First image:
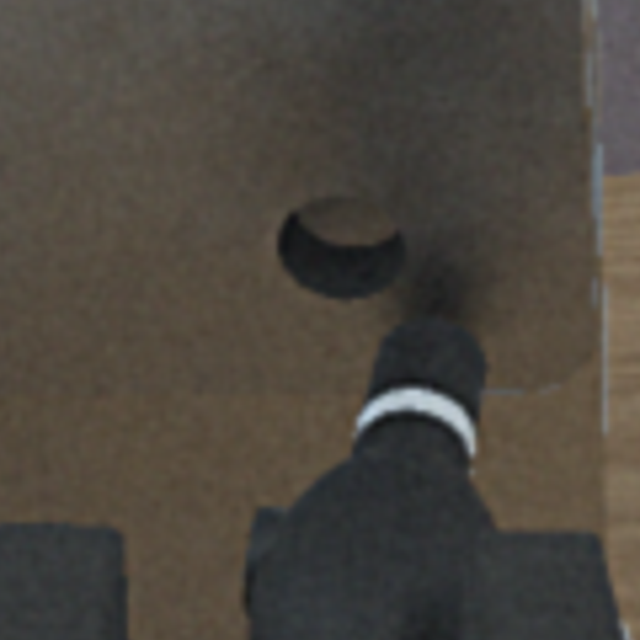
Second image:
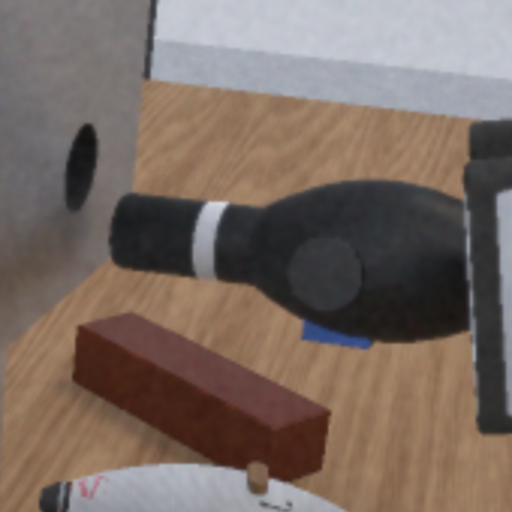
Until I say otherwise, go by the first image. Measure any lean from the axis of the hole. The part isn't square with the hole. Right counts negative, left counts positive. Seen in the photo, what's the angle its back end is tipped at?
3°

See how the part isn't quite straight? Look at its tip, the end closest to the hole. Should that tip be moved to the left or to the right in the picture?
Left

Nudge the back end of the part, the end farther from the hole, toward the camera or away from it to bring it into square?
Away from it

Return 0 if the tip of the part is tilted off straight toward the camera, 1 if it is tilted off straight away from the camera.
1

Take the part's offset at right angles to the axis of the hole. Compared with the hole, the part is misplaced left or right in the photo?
Right

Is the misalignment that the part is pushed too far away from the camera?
Yes

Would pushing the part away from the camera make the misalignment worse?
Yes
